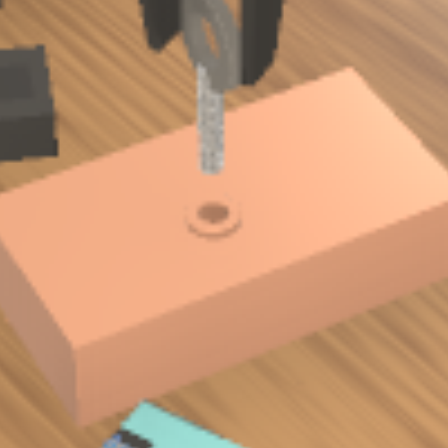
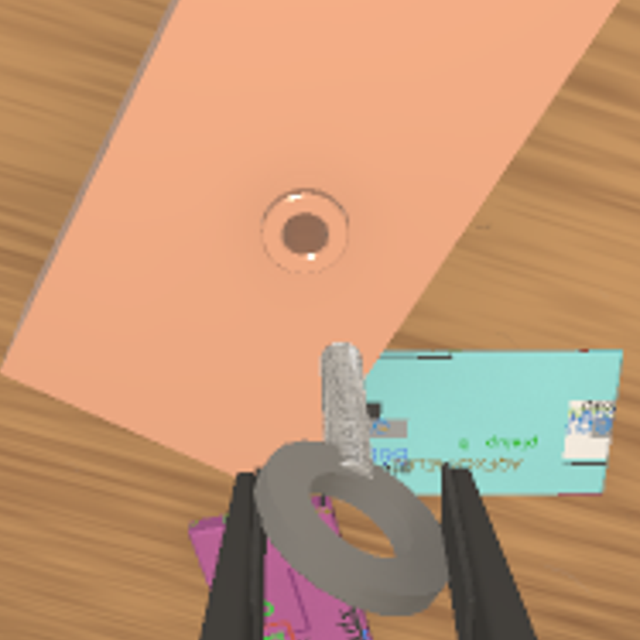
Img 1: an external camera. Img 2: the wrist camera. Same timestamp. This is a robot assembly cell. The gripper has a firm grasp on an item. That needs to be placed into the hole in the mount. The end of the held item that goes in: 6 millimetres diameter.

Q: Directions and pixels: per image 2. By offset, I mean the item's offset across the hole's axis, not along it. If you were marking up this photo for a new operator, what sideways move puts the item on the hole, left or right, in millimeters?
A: Left, 4.3 mm
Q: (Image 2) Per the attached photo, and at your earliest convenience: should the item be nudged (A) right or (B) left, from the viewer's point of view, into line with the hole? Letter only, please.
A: B
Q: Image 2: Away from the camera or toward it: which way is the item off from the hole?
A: away
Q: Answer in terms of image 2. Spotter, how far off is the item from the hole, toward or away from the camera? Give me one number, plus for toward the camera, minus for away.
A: -8.6 mm
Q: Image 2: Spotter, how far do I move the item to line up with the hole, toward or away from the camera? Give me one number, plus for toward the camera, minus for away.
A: +8.6 mm
